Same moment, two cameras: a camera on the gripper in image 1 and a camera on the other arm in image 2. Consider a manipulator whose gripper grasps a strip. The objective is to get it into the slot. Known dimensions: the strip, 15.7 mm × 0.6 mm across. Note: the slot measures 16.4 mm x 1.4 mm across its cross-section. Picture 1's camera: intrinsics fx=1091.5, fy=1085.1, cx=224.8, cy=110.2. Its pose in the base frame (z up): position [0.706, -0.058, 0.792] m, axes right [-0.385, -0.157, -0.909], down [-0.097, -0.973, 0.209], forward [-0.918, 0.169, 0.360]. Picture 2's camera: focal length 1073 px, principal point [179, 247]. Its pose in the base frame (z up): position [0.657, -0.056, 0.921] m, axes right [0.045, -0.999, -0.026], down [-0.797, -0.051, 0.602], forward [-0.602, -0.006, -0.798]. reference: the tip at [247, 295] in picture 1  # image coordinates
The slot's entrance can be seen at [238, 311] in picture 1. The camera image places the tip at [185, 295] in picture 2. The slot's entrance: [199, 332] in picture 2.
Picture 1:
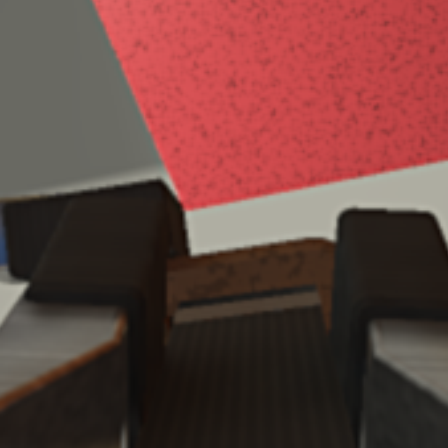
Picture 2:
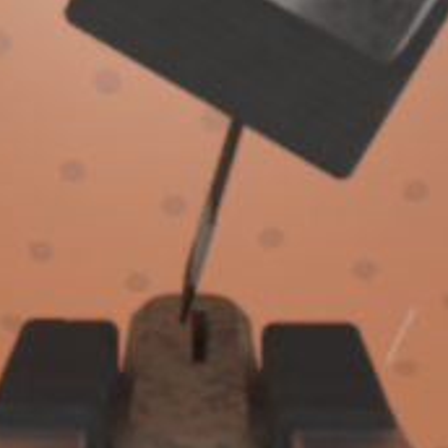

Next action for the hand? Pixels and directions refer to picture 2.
Tilt the strip's tail end 15° left and 3° to the far side, pivoting on its tip. Move the strip 1.5 mm right and 1.4 mm to the near side. Then guide it straight in.
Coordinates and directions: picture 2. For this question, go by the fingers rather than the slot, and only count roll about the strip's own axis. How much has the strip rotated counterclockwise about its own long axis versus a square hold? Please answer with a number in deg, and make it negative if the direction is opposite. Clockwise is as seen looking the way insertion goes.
10
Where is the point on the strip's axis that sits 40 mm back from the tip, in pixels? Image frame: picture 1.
[242, 411]
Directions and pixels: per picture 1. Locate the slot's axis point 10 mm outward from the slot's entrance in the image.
[237, 308]
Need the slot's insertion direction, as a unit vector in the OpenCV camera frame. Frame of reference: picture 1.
[0.02, 0.21, 0.98]
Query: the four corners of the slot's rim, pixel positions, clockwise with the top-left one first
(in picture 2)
[193, 307], [206, 307], [207, 362], [192, 362]
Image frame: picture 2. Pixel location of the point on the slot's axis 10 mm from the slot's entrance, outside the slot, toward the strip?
[201, 234]
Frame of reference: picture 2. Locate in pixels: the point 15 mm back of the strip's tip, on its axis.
[227, 153]
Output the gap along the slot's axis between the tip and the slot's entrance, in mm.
3.4 mm
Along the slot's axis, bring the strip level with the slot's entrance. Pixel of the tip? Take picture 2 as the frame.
[184, 328]
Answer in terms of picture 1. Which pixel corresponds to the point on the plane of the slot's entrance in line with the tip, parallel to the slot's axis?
[247, 296]
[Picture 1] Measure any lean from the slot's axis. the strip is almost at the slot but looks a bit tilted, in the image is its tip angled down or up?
its tip is angled up.
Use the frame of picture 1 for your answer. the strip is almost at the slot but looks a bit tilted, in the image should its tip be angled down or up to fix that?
its tip should be angled down.
